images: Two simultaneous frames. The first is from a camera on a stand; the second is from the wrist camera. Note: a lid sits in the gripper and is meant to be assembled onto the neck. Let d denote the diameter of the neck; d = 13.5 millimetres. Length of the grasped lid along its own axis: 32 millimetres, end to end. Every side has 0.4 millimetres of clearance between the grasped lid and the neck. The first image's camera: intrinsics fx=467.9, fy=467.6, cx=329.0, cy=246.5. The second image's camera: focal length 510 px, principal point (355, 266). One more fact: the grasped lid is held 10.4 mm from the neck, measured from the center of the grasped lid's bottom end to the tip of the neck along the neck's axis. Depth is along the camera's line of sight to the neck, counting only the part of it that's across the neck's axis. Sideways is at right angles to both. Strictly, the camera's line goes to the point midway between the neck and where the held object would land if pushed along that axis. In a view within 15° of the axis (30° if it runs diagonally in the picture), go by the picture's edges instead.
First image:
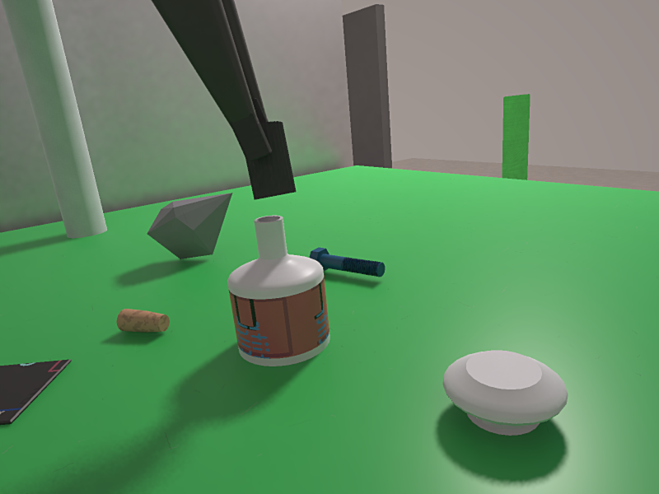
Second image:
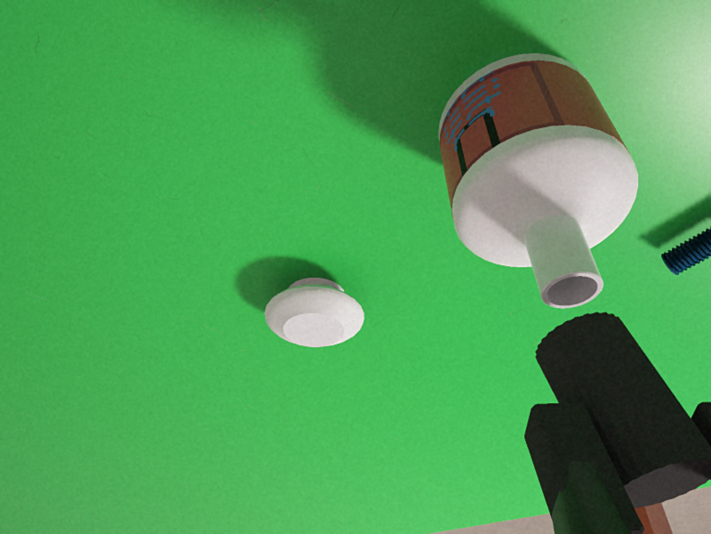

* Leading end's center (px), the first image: (275, 195)
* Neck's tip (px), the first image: (268, 218)
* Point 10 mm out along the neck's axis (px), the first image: (265, 197)
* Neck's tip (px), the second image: (571, 291)
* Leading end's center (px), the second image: (578, 341)
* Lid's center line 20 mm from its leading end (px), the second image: (628, 423)
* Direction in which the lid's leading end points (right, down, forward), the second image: [-0.17, -0.68, 0.71]
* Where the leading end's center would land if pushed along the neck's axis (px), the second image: (565, 303)
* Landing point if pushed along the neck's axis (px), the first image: (278, 217)
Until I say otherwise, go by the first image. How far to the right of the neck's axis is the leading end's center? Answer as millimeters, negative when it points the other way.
5
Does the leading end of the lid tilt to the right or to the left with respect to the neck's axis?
Right
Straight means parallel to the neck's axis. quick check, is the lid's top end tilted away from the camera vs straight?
yes
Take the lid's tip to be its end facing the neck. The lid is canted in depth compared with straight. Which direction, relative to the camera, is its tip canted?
Toward the camera
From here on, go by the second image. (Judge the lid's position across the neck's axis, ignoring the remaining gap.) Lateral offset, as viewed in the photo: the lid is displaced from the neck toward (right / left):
Left
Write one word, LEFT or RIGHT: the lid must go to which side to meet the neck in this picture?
RIGHT
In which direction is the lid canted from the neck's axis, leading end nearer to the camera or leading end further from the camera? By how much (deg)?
0.6° further
